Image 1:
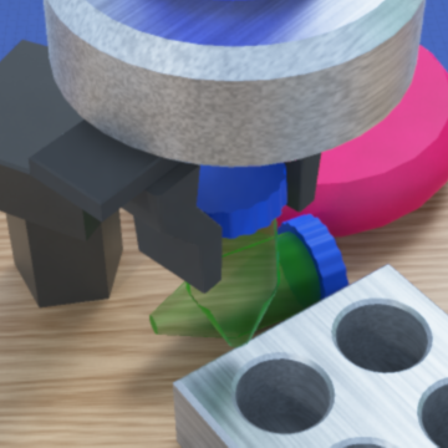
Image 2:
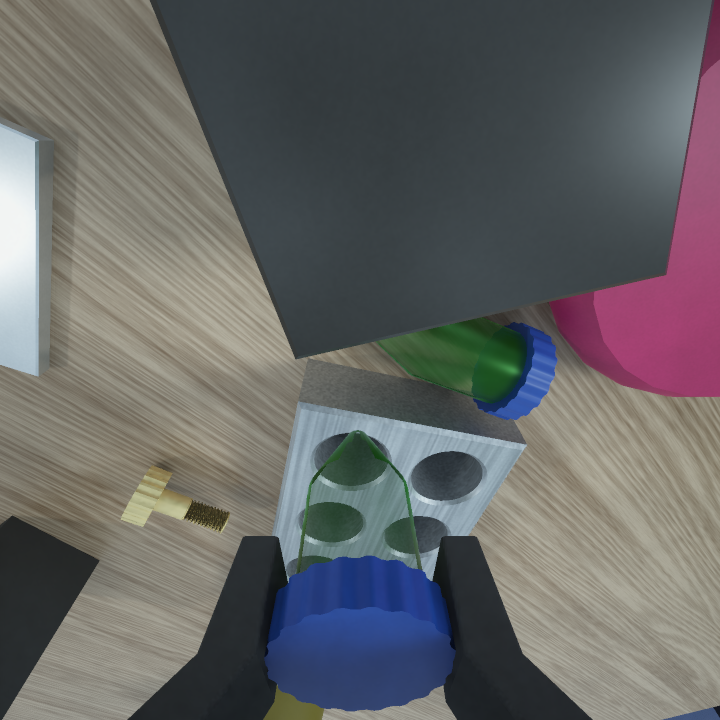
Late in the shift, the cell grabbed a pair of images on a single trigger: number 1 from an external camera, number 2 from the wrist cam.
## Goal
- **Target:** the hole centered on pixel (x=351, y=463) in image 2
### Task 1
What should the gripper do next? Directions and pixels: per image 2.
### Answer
Tilt the grasped object's back end 5° farther from the camera, pivoting on its tip. Shift the grasped object 2.0 mm left and 18.0 mm farther from the camera. Then guide it straight in.
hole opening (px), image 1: [282, 392]
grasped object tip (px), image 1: [238, 339]
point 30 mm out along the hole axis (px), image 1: [284, 319]
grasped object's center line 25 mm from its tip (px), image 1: [232, 274]
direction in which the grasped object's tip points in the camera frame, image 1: [0.12, 0.80, 0.59]
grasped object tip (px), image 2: [357, 438]
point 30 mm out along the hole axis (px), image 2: [349, 543]
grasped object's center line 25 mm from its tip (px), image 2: [358, 501]
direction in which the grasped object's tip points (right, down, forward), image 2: [-0.01, -0.44, 0.90]
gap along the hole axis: 6.6 mm
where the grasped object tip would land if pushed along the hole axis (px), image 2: [357, 424]
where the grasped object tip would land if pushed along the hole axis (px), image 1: [238, 354]

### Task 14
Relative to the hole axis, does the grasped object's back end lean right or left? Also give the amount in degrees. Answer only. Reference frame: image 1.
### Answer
3° left
